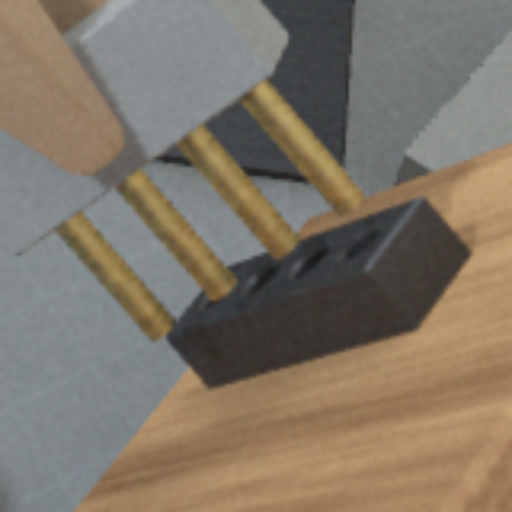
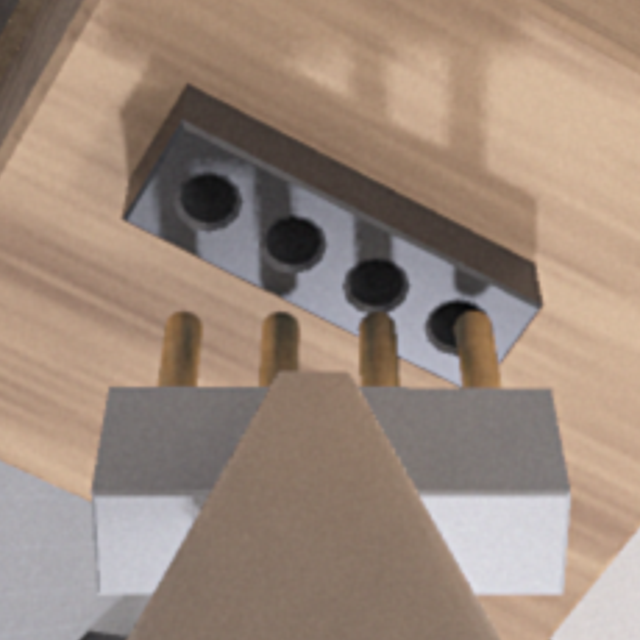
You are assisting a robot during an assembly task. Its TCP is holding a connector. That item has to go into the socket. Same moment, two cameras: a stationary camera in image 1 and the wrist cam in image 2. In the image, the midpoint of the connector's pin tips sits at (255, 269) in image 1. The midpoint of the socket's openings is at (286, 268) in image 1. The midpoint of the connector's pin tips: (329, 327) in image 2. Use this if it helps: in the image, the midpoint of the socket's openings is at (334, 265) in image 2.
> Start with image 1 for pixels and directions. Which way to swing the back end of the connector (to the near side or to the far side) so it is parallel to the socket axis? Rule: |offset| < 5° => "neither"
neither

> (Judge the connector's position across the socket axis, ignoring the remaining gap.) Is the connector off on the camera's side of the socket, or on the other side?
the camera's side

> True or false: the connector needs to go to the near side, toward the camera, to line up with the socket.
False

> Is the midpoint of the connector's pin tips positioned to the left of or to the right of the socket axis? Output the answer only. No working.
left

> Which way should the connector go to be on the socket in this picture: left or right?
right

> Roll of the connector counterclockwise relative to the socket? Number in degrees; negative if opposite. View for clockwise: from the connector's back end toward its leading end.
+30

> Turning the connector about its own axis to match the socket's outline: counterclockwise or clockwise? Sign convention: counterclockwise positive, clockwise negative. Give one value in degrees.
-30
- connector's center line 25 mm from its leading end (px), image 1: (86, 73)
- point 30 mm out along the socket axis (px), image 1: (86, 36)
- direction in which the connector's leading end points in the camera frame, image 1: [0.65, 0.76, 0.08]
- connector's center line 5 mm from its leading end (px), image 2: (329, 360)
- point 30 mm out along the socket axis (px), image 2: (337, 483)
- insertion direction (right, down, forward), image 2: [0.00, -0.45, 0.89]
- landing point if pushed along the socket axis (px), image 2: (329, 309)
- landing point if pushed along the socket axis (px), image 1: (274, 291)
